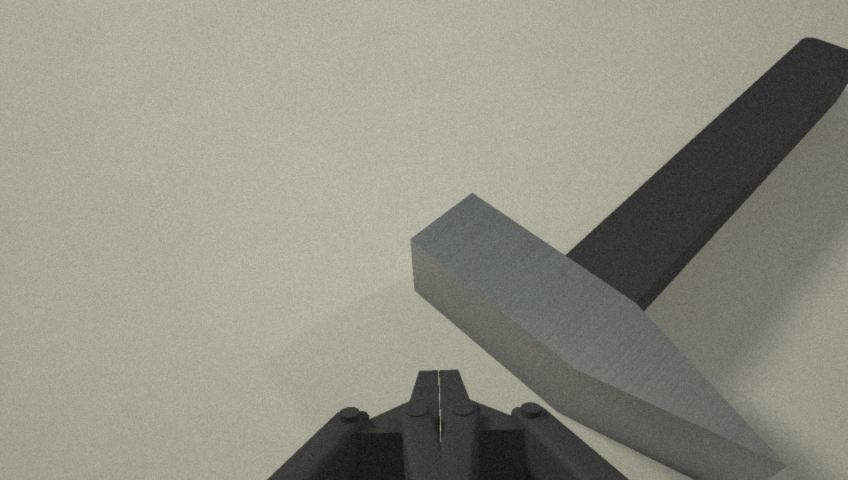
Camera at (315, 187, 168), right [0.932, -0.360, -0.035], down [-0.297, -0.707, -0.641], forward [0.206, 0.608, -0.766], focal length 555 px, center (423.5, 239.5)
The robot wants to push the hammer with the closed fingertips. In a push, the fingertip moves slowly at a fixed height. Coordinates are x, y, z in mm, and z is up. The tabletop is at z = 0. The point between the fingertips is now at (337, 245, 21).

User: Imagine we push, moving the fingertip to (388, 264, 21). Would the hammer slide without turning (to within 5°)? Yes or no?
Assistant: Yes

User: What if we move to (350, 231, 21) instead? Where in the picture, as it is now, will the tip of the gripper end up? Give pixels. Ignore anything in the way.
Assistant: (507, 438)

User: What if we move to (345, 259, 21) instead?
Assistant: (447, 357)

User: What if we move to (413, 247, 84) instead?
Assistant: (756, 158)

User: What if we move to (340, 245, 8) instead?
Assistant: (450, 423)

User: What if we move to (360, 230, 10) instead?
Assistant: (537, 441)
